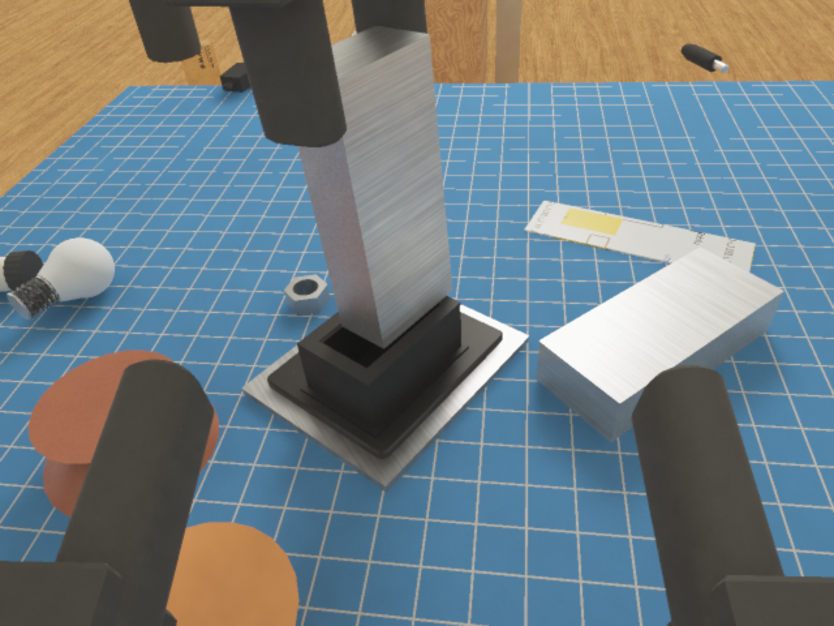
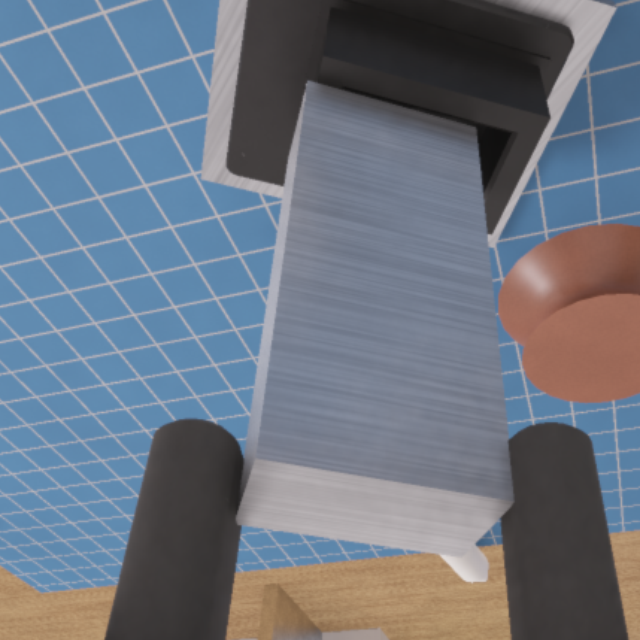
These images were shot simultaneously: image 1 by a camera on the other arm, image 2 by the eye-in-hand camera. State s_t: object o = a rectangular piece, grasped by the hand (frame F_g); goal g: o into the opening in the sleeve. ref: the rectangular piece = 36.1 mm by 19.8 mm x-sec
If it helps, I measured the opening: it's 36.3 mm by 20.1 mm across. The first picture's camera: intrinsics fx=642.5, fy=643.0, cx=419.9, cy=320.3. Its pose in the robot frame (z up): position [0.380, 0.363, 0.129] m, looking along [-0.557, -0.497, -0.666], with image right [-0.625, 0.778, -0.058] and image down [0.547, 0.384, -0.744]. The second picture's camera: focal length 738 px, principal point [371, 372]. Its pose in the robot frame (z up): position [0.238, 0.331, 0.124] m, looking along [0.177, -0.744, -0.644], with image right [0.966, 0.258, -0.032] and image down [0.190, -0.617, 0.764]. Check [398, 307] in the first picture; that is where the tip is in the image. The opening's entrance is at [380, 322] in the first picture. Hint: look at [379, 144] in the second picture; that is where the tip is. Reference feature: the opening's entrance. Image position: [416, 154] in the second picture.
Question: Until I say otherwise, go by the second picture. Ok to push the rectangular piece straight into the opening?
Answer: No. Swing the rectangular piece's rear end 3° toward the camera, pivoting on its tip. Move the rectangular piece 7.9 mm right and 3.1 mm away from the camera. Then push it straight in.
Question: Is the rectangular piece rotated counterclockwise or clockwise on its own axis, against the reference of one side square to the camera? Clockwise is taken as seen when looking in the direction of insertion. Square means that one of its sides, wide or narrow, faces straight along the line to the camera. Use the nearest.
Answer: Clockwise
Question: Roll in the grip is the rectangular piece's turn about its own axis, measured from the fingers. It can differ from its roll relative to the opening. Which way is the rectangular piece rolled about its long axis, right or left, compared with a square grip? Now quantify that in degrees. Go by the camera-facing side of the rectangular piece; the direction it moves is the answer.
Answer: Right, 17°
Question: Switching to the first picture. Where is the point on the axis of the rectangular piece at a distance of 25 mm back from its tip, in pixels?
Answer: [388, 248]
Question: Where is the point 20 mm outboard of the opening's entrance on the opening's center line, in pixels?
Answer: [374, 276]
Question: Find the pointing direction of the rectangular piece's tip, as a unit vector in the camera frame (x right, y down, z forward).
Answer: [0.10, 0.75, 0.65]
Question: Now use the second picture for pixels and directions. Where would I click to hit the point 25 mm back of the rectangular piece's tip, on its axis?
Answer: [377, 222]
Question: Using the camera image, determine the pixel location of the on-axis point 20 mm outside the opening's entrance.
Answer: [416, 211]
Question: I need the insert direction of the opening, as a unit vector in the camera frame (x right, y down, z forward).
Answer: [0.03, -0.76, 0.64]
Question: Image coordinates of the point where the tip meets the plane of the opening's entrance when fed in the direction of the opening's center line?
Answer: [379, 141]
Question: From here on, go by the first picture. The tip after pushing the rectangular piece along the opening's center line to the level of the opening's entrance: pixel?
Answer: [398, 309]
